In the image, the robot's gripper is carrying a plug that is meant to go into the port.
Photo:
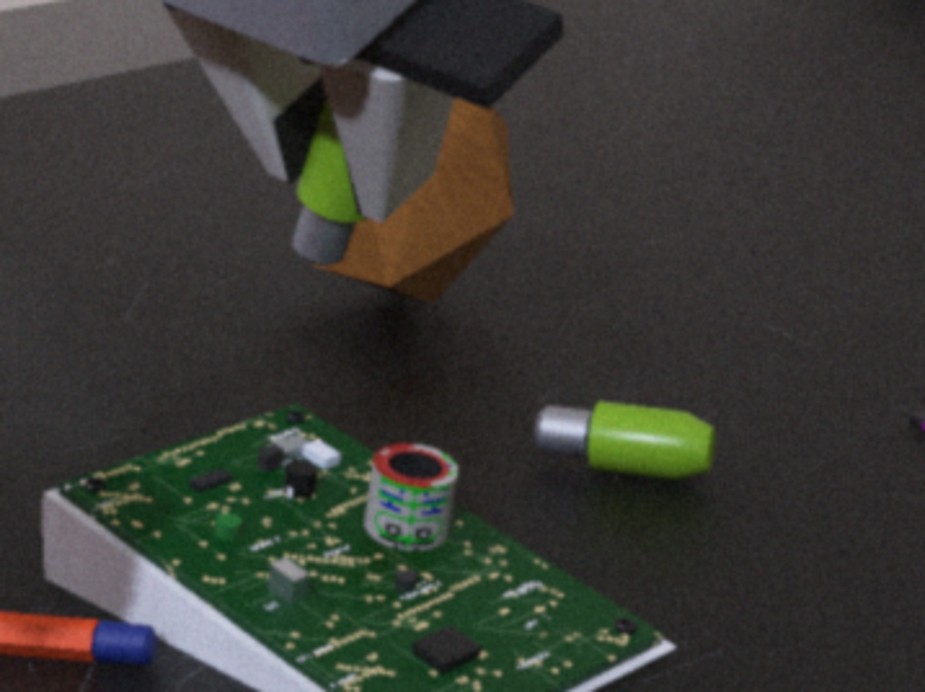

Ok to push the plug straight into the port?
Not yet. Swing the plug's tail end 10 degrees to the left and 8 degrees away from the viewer, pivoting on its tip. Shift the plug 26.4 mm to the right and 17.2 mm toward the viewer. Then push it straight in.
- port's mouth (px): [415, 465]
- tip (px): [316, 254]
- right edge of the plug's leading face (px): [334, 259]
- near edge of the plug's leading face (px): [314, 264]
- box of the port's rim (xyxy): [388, 451, 442, 479]
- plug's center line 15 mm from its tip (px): [336, 195]
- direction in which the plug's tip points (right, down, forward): [-0.28, 0.81, 0.51]
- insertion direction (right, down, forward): [-0.12, 0.91, 0.40]
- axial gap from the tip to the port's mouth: 36.7 mm
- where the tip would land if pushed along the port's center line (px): [297, 409]
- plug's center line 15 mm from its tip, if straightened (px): [325, 188]
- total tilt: 13 degrees
